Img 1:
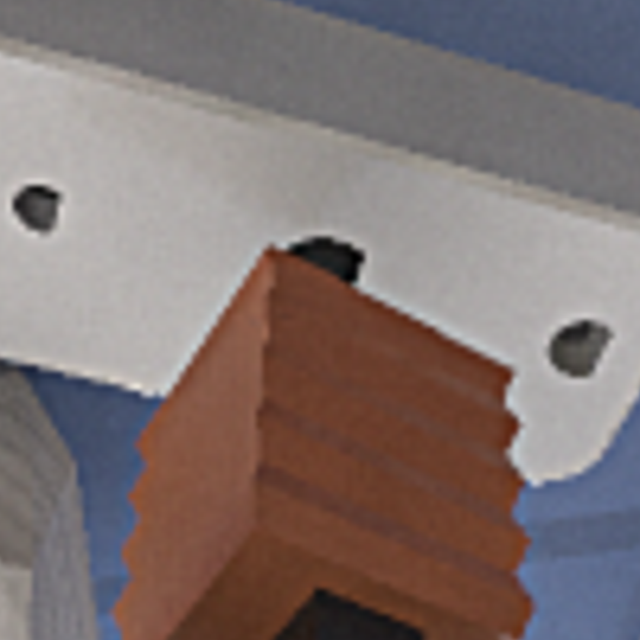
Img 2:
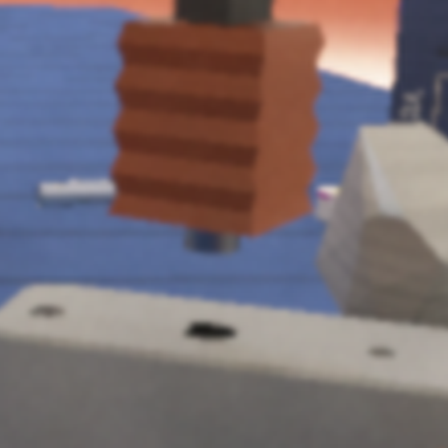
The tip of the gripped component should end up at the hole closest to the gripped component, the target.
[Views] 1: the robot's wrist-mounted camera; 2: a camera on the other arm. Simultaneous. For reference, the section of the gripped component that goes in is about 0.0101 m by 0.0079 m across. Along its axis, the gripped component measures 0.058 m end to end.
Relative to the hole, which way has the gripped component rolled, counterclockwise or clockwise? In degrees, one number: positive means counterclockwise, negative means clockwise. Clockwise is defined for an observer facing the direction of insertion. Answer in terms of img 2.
-14.6
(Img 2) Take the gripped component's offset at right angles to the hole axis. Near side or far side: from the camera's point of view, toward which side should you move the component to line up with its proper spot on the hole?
Far side
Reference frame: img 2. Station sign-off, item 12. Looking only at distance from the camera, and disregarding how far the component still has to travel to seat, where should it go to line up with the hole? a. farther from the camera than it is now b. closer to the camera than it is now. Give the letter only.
a
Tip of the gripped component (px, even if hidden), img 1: (323, 366)
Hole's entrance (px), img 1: (323, 282)
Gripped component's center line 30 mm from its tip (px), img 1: (315, 597)
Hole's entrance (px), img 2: (205, 330)
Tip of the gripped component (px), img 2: (209, 247)
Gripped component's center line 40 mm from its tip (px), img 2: (224, 11)
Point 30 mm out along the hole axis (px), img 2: (216, 159)
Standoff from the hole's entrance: 15 mm
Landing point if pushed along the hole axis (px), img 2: (204, 332)
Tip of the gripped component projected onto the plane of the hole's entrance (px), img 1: (327, 271)
